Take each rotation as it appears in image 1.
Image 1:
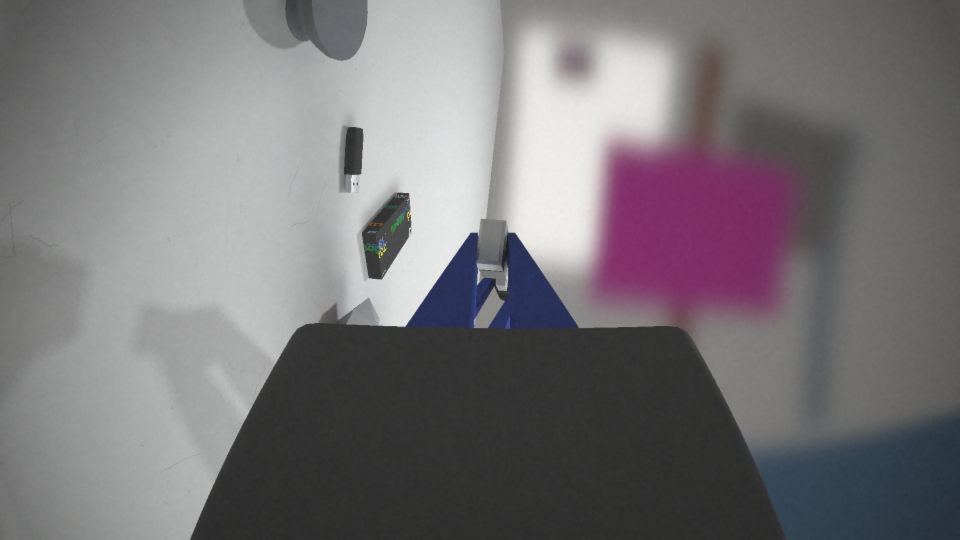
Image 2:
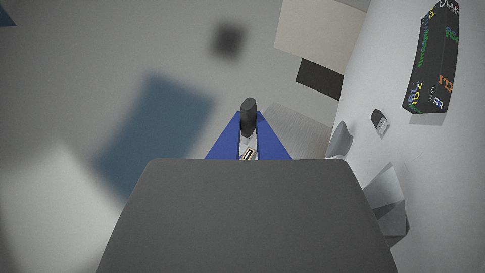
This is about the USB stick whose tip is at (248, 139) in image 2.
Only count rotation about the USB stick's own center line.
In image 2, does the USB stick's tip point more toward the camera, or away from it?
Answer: away

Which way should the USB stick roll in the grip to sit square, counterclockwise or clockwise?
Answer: clockwise
